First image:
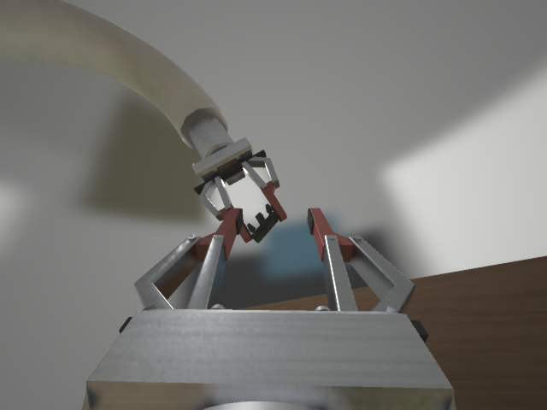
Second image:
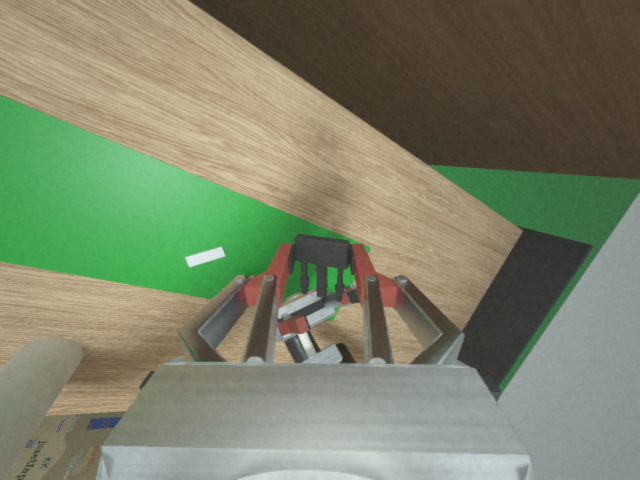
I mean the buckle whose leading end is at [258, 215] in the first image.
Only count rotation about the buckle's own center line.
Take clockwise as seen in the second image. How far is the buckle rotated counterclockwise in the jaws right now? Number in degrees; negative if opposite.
-18
